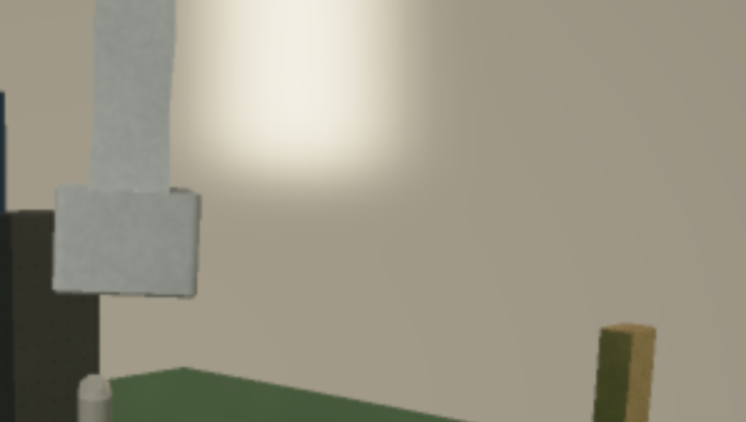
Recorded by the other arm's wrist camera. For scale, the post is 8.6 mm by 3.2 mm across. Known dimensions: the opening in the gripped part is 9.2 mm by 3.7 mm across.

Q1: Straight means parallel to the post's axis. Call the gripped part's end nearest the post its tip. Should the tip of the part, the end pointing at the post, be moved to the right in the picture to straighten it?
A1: Yes

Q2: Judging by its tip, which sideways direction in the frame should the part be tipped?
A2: Right

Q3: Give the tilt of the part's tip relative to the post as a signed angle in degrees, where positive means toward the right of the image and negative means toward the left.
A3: -2°

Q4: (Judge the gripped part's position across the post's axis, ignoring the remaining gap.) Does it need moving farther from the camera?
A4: No.

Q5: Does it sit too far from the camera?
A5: Yes.

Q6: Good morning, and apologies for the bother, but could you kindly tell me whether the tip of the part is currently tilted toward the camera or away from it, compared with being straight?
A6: Toward

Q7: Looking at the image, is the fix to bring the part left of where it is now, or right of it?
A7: The fix is to bring it left.
